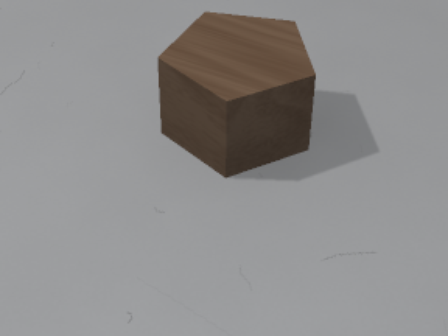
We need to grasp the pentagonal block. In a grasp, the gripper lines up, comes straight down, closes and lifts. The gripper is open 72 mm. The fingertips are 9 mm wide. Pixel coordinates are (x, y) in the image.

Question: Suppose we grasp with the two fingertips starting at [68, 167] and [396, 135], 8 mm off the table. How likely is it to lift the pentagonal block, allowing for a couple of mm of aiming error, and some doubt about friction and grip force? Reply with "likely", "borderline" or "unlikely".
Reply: unlikely
